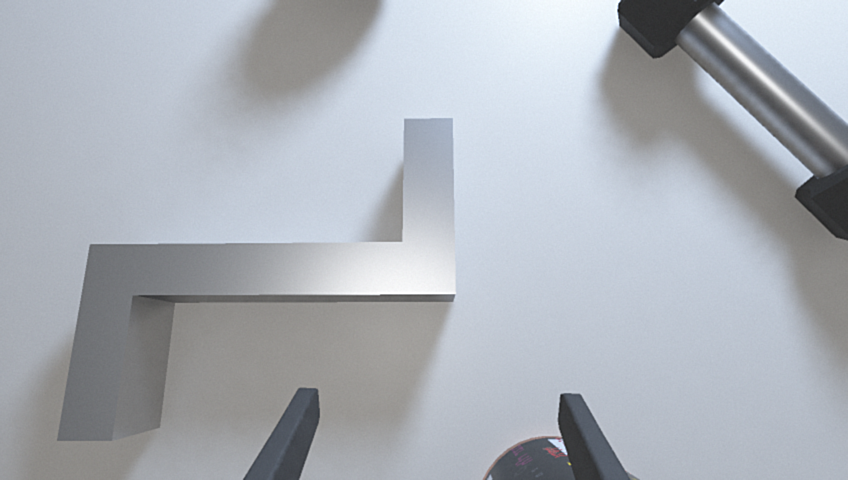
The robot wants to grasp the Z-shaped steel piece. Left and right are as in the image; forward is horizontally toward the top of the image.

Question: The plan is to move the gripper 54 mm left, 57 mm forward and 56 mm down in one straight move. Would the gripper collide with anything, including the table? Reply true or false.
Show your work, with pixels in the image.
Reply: Path of the gripper's tip: (437, 405) to (303, 240)
Height above the table: 116 mm to 59 mm
Nothing is in the way.
Answer: false
